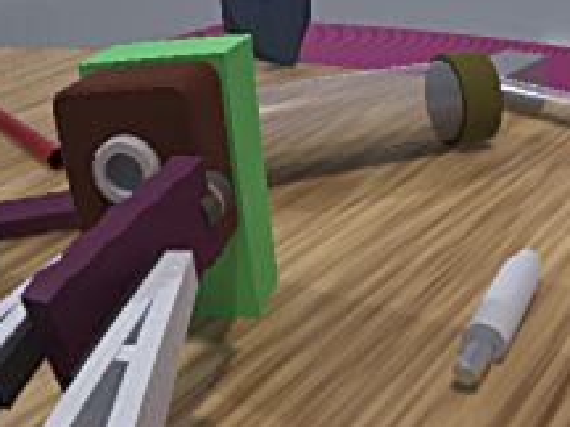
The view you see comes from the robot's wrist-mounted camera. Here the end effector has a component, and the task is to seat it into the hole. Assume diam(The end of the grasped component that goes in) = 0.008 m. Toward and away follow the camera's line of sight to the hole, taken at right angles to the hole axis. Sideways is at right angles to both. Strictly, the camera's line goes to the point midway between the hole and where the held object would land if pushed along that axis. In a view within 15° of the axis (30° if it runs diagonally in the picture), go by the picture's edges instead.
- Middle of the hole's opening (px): (123, 174)
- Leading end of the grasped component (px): (215, 190)
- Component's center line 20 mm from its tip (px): (150, 252)
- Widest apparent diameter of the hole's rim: 45 px
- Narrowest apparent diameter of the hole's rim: 37 px
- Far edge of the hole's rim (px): (111, 188)
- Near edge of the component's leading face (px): (227, 178)
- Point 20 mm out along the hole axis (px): (71, 224)
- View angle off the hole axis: 36 degrees
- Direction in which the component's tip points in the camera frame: [0.27, -0.58, 0.77]
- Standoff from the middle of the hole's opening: 1 mm
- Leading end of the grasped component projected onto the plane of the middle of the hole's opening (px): (217, 187)
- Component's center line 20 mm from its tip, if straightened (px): (172, 243)
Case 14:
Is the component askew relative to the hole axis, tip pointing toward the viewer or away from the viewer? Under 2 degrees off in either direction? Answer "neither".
Toward
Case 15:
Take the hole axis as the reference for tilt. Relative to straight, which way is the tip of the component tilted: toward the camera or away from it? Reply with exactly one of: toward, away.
toward
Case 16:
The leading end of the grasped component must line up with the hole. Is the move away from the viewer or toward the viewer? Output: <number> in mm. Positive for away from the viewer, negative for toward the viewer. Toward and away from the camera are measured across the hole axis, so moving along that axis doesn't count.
12
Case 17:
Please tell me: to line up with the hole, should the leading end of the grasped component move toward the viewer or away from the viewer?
Away
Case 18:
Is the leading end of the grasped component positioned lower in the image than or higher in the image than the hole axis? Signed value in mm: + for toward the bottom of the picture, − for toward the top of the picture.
14
